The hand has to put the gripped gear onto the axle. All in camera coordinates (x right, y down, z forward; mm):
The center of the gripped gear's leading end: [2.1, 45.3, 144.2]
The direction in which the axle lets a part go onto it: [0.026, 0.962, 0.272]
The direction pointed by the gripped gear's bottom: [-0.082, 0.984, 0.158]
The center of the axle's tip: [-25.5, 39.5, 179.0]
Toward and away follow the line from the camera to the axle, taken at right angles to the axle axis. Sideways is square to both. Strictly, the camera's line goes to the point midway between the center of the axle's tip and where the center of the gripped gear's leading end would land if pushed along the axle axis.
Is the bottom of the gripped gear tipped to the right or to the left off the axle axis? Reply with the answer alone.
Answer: left
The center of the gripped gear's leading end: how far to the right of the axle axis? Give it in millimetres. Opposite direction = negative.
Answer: 24.2
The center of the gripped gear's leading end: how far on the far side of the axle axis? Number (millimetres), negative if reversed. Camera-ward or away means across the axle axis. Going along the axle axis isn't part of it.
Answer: -37.5
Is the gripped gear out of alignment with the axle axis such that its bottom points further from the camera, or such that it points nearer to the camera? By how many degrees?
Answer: nearer, 6.0 degrees
